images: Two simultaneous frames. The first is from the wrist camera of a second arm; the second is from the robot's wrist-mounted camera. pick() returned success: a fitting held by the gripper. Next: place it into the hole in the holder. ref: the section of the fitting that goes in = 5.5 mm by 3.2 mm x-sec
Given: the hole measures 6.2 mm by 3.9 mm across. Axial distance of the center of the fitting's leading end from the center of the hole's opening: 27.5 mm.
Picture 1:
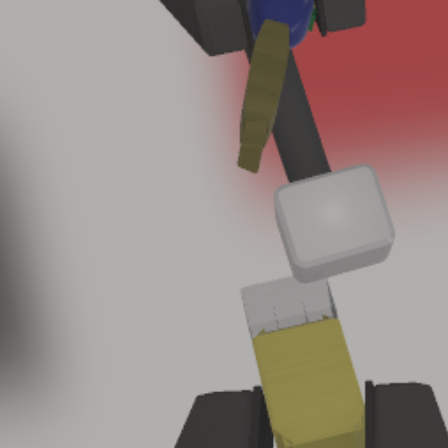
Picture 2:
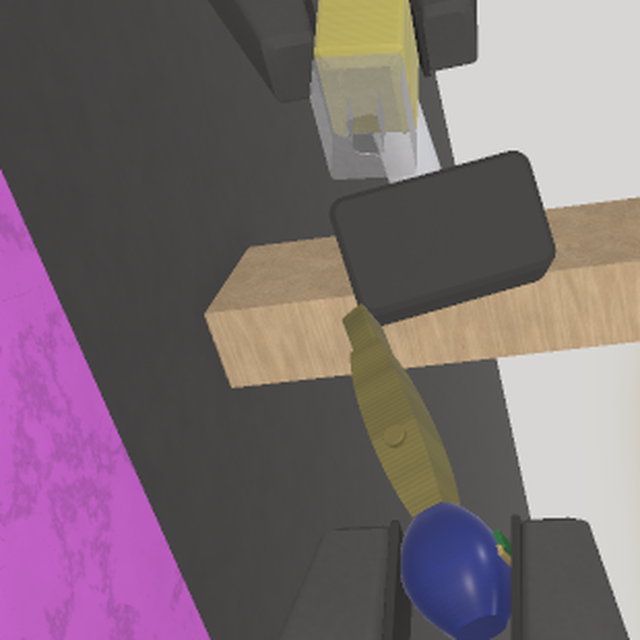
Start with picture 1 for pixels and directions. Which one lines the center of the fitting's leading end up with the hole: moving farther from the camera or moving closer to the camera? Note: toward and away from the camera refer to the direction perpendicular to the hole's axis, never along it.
Farther
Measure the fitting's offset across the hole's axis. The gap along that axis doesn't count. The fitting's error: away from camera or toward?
Toward the camera.
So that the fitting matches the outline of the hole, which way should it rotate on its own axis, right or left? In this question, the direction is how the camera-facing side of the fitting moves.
Left
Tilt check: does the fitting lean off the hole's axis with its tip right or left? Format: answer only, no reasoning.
Left
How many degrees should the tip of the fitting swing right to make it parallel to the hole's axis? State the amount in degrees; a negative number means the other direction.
+18
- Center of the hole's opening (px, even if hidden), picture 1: [289, 312]
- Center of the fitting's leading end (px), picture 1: [249, 158]
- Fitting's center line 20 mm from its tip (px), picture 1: [267, 69]
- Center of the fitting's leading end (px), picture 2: [361, 321]
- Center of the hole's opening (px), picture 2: [365, 135]
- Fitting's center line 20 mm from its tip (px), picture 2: [413, 455]
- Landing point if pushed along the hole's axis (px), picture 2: [369, 155]
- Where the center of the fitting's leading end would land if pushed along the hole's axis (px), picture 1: [285, 296]
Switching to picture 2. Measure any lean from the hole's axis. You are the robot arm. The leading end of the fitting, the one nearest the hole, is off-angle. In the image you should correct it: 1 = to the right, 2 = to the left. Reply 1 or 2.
1
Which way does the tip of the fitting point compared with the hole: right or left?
Left
